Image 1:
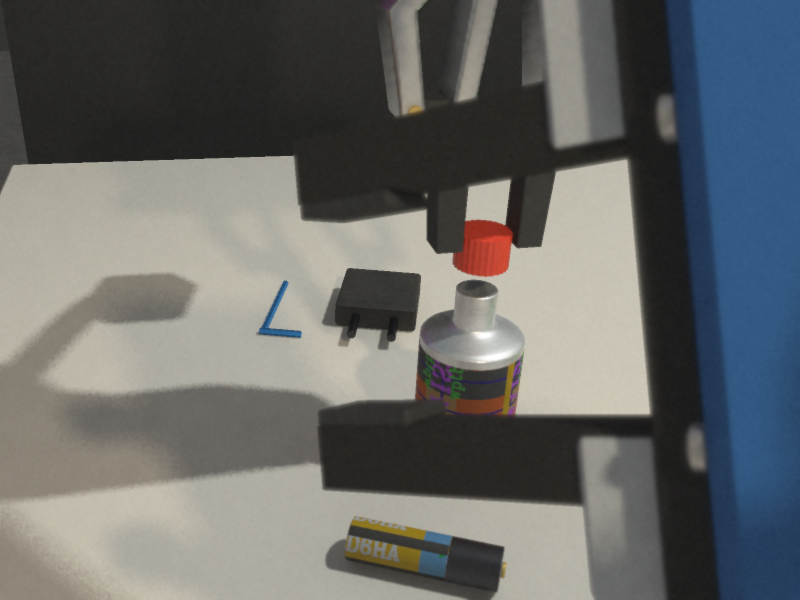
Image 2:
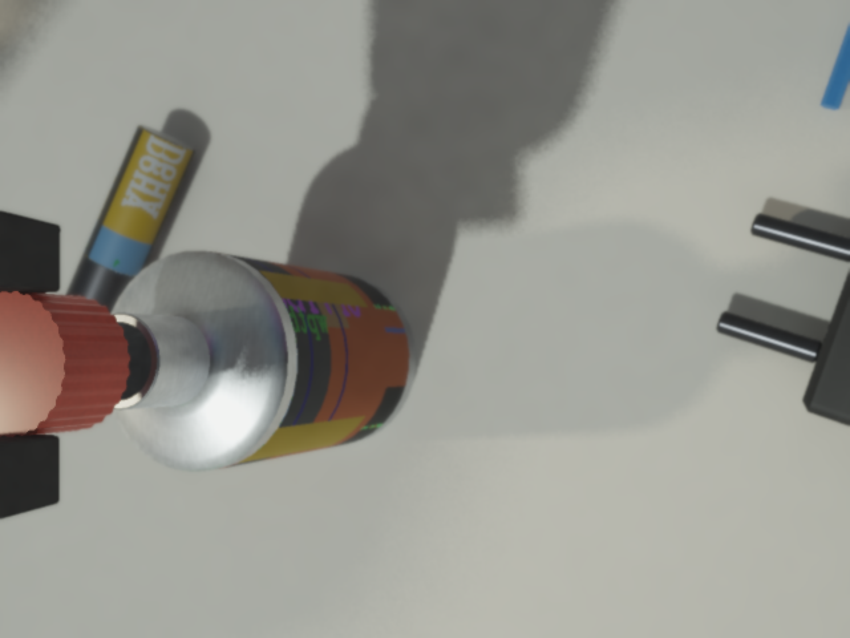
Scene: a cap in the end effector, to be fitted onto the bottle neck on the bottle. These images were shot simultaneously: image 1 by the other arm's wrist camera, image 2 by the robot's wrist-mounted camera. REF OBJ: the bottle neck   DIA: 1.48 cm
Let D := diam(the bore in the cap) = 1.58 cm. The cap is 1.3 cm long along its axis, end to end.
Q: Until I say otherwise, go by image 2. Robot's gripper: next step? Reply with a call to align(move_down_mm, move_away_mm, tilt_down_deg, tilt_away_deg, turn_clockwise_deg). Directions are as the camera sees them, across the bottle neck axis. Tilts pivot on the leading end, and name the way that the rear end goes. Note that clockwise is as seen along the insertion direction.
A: align(-0.2, 0.0, 0, 0, 0)
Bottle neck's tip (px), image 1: (477, 288)
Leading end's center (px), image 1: (480, 264)
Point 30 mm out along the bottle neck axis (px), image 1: (485, 208)
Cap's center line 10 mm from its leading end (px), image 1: (483, 237)
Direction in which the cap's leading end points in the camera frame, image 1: [-0.05, 0.88, 0.47]
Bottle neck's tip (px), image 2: (118, 361)
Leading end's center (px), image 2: (75, 363)
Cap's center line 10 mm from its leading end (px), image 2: (22, 363)
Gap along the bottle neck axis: 0.0094 m
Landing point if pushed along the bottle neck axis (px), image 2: (118, 362)
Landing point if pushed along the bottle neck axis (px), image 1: (477, 288)
